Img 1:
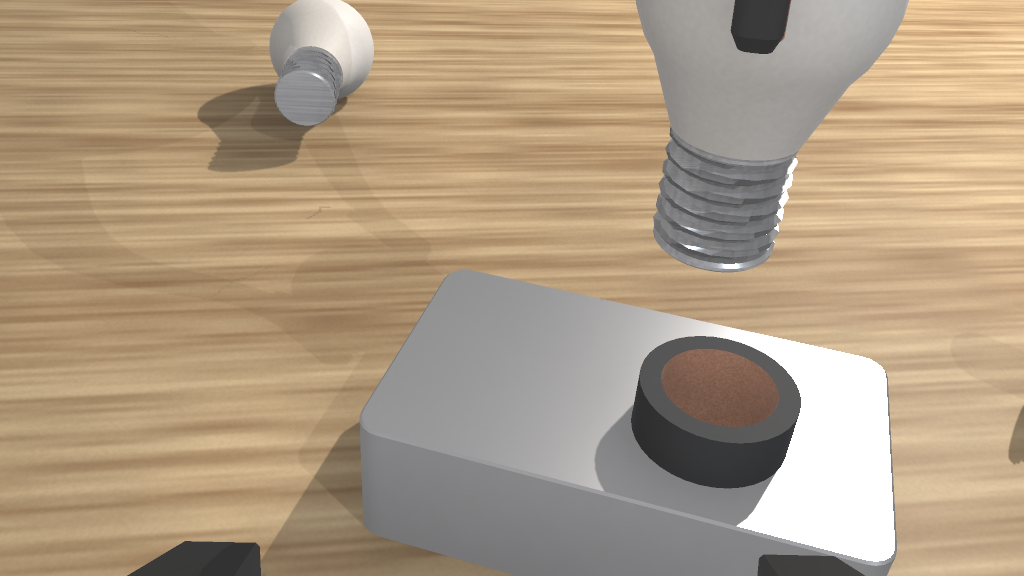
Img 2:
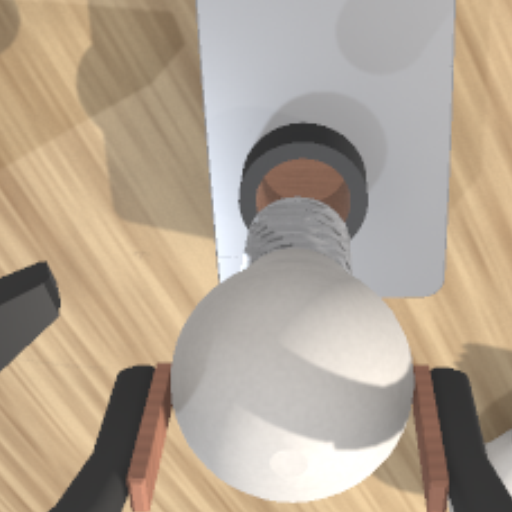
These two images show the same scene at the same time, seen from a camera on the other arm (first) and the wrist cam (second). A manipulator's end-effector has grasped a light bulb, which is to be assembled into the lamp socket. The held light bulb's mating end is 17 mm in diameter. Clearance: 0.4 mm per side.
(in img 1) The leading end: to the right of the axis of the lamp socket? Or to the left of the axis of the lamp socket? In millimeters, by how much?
5.9 mm left

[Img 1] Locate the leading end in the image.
[711, 240]

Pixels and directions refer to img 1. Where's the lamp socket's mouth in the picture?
[719, 386]

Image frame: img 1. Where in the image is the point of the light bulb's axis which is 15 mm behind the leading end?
[733, 143]

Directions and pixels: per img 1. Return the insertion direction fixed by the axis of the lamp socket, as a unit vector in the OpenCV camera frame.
[-0.06, 0.82, 0.57]

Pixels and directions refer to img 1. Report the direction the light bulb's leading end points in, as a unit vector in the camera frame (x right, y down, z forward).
[-0.06, 0.82, 0.57]

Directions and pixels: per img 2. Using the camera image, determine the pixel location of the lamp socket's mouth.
[303, 201]

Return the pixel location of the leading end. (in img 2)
[298, 240]

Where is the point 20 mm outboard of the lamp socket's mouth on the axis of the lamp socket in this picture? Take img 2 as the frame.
[301, 256]

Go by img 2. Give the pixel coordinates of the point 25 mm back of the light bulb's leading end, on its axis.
[294, 330]

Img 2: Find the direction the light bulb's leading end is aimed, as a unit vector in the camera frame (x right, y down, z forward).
[0.00, -0.48, 0.88]

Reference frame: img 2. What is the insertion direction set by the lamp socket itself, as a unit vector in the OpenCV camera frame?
[0.00, -0.48, 0.88]

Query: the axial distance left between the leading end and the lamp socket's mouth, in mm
25.1

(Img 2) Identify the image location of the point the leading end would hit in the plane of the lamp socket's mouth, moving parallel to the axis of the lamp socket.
[300, 173]

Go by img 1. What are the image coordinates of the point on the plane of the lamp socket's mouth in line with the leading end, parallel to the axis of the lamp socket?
[681, 378]
